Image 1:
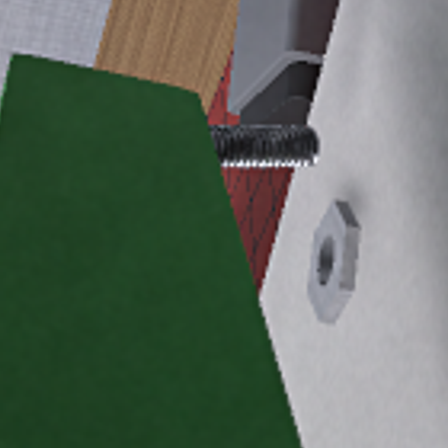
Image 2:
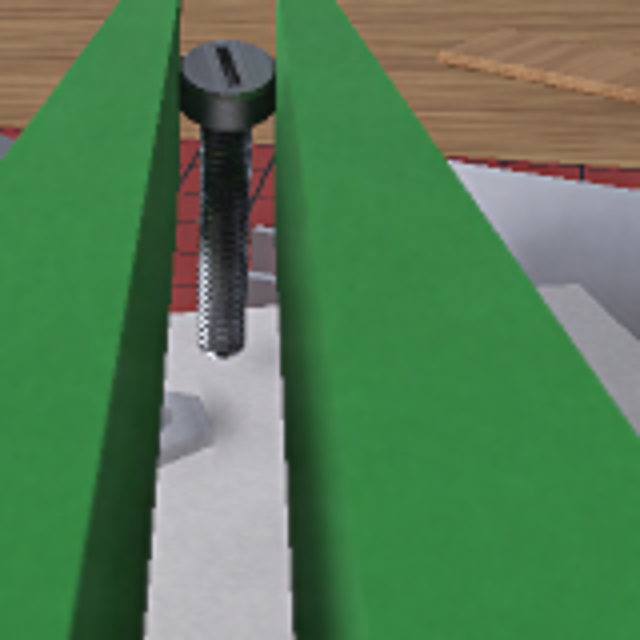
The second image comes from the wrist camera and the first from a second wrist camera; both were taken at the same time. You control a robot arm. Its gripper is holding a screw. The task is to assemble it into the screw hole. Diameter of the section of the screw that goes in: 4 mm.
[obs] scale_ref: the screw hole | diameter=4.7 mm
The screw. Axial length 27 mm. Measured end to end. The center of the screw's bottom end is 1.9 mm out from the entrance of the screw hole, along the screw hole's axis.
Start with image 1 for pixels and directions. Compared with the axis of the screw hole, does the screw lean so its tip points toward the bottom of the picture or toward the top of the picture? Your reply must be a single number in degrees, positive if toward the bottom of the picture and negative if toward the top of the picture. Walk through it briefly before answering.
Tip at [310, 146]
10 mm back along its center line: [220, 145]
If it were straight, that would be at [211, 125]
The difference has a component of 19.4 px toward the bottom of the picture
At about 10.73 px/mm, that's 19.4 / 10.73 = 1.8 mm
Its rear end leans asin(1.8 / 10) = 10° that way, so its tip points toward the top of the picture
Answer: -10
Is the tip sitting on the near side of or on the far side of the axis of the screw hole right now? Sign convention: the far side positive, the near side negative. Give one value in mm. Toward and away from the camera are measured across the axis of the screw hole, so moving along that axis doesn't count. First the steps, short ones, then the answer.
Image 1: tip at [310, 146], screw hole at [325, 259]
Image 2: tip at [221, 343], screw hole at [143, 416]
Let g be the gap along the axis, d the offset away from image 1's camera, and s the offset downward in image 1
s ≈ -9.9 mm
In image 1 it looks 3.0 mm out along the axis: 0.96 g + 0.29 d + 0.01 s = 3.0
In image 2 it looks 6.2 mm across the axis (right is positive): -0.52 d - 0.86 s = 6.2
Solving: g = 1.9 mm, d = 4.4 mm
Answer: 4.4
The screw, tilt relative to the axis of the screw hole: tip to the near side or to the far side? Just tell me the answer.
far side
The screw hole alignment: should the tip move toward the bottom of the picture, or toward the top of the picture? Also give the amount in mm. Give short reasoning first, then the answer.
Tip at [310, 146], screw hole at [325, 259]
Gap along the axis ≈ 1.9 mm
Pushed straight in, it lands at [329, 150]
Its miss has a component of 108.0 px toward the top of the picture
Scale that way ≈ 10.87 px/mm
Offset = 108.0 / 10.87 = 9.9 mm
Answer: down, 9.9 mm
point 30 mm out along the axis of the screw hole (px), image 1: [9, 194]
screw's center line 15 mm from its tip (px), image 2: [225, 196]
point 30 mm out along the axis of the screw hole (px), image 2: [146, 31]
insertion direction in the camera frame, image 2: [-0.02, 0.99, 0.17]
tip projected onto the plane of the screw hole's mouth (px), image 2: [221, 365]
